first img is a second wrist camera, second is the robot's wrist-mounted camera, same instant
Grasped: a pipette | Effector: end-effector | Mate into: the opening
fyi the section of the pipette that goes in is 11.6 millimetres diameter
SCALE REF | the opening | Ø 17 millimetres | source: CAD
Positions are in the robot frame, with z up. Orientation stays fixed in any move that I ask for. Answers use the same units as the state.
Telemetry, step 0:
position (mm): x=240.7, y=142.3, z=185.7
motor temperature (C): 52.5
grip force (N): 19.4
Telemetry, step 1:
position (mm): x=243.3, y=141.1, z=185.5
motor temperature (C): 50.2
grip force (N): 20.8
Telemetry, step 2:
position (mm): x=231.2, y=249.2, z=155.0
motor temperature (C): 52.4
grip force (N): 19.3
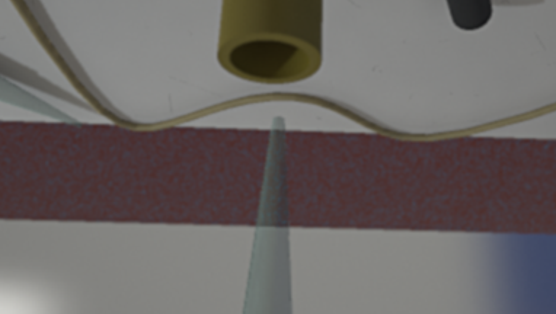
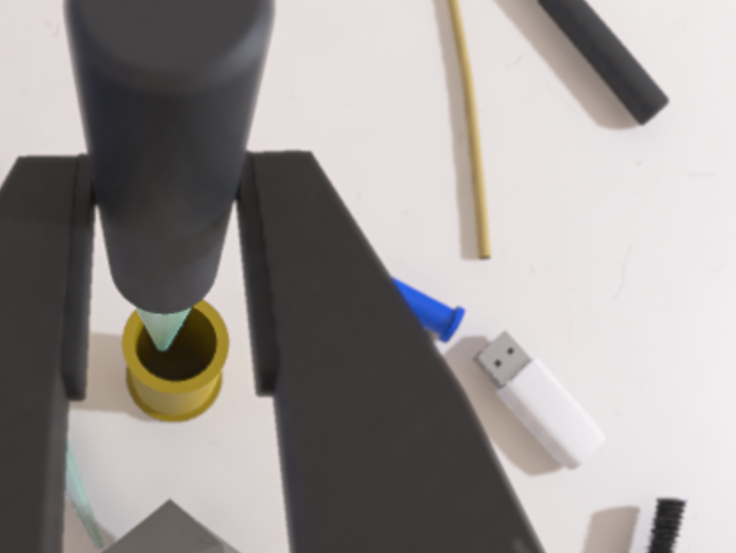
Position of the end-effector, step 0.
x=240.7, y=142.3, z=185.7
